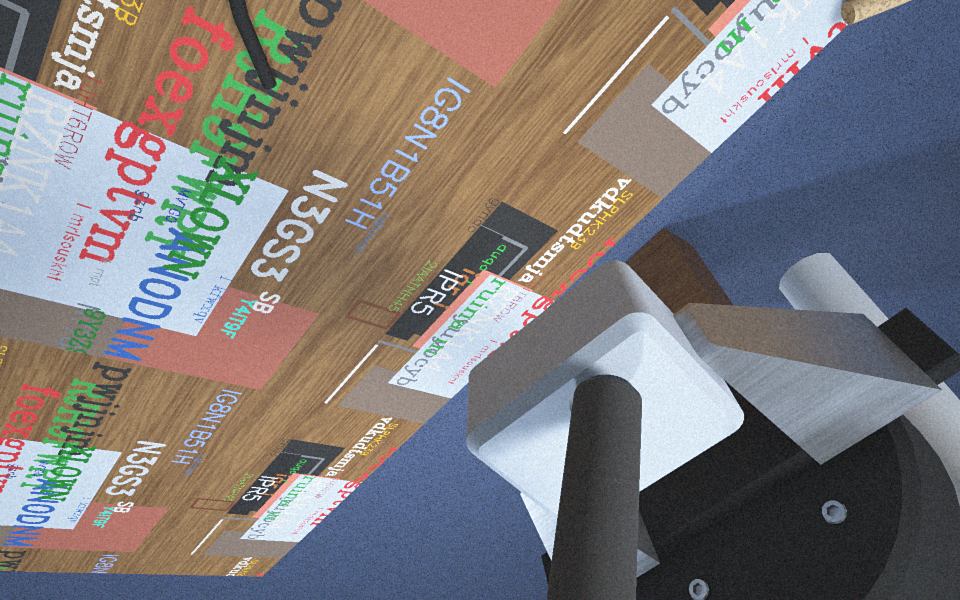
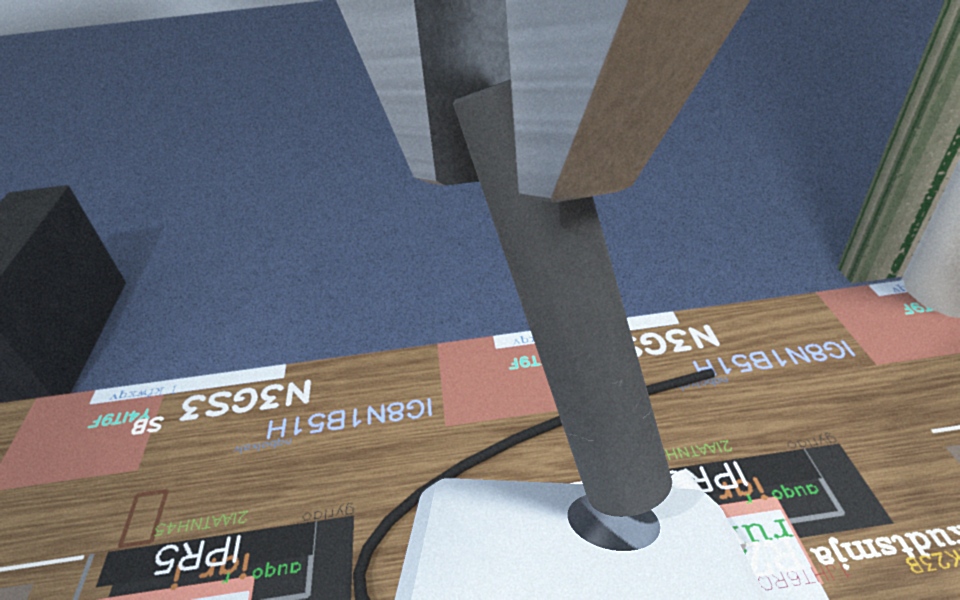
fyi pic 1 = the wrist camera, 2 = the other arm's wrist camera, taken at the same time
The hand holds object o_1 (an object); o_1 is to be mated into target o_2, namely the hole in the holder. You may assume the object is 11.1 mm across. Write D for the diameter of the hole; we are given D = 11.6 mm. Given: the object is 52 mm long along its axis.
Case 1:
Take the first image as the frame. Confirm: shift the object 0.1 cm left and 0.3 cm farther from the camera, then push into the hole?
Not yet. Swing the object's tail end 16.3° right and 11.2° closer to the camera, pivoting on its leading end. Then make that move, and push it straight in.
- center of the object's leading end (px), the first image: [607, 399]
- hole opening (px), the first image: [603, 402]
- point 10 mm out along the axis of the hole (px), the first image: [614, 441]
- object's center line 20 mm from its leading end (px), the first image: [598, 512]
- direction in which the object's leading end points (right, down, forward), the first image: [0.21, -0.68, 0.70]
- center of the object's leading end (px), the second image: [628, 486]
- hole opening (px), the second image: [613, 519]
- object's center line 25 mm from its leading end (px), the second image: [575, 314]
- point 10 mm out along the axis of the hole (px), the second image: [619, 450]
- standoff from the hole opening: 0.3 cm
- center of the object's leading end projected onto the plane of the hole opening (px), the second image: [626, 508]
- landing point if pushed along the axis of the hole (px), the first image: [603, 387]

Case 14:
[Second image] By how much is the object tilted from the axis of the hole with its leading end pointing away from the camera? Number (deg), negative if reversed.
+7.1

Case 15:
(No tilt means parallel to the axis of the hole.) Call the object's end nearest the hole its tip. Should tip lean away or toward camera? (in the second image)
toward
